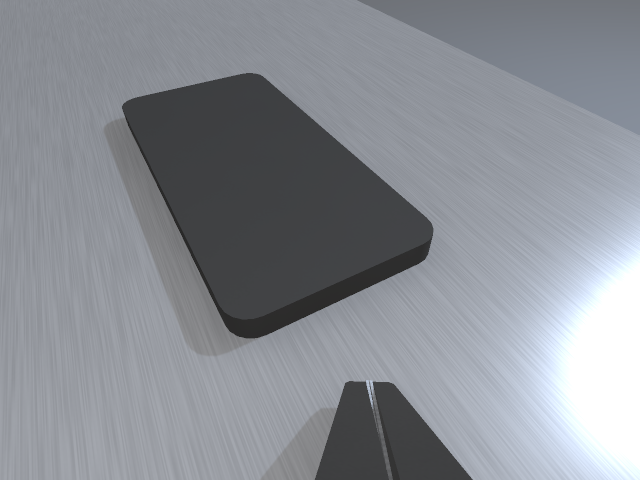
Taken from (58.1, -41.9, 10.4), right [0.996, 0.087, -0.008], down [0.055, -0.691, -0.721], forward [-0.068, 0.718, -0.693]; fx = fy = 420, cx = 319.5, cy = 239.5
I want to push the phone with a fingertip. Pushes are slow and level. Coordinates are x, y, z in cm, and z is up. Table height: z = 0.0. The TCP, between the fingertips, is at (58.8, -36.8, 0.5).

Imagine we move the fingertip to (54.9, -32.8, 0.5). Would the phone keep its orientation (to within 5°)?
No

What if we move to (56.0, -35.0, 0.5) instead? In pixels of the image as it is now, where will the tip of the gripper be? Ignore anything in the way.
(271, 318)

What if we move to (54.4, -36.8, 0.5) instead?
(197, 374)
